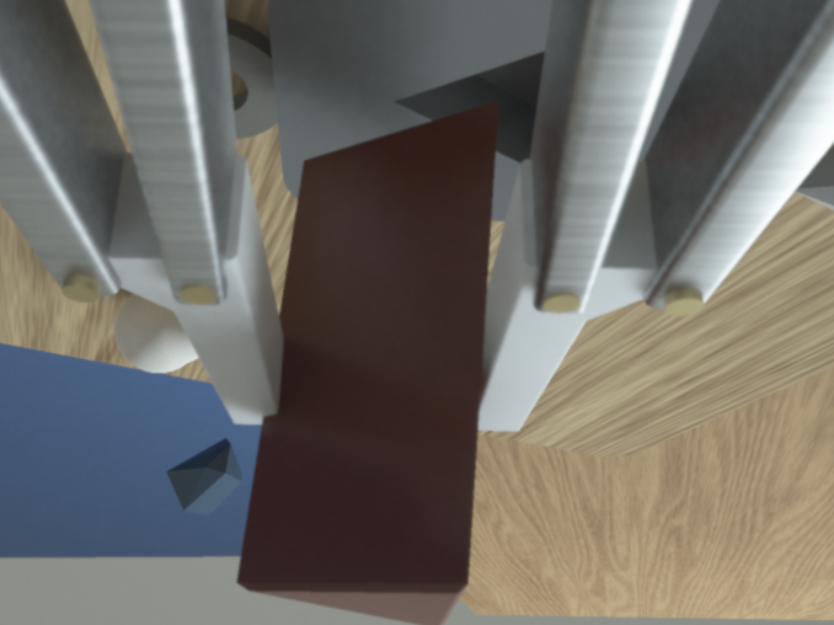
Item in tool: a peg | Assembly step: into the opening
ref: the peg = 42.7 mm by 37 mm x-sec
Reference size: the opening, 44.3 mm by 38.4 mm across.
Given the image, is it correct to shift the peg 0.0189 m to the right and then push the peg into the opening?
Not yet. Tilt the peg's tail end 3° to the right, pivoting on its tip. Roll it 2° clockwise, as seen from its tail end. Then make that move, and slide it straight in.
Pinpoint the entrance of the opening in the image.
(517, 109)
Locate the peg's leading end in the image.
(423, 165)
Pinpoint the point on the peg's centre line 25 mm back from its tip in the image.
(413, 270)
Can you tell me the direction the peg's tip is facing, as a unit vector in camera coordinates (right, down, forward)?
[0.11, -0.93, 0.35]
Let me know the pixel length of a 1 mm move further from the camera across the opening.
3.4
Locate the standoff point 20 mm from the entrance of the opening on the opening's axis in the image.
(518, 190)
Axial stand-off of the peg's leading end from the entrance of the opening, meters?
0.0130 m
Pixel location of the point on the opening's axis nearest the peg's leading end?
(517, 160)
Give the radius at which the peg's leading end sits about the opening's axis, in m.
0.0189 m
